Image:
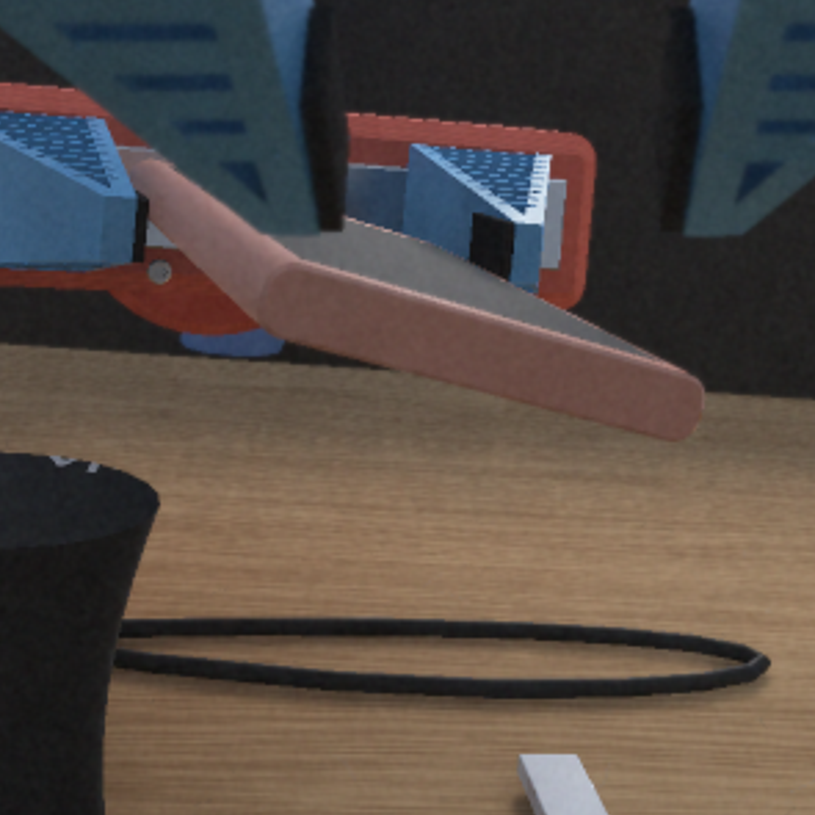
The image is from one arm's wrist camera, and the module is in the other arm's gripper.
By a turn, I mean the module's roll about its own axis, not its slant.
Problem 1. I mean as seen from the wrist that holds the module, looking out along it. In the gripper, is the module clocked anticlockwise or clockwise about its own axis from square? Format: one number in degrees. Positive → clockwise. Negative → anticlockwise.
-13

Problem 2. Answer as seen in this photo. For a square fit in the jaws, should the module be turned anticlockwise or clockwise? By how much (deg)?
13 degrees anticlockwise
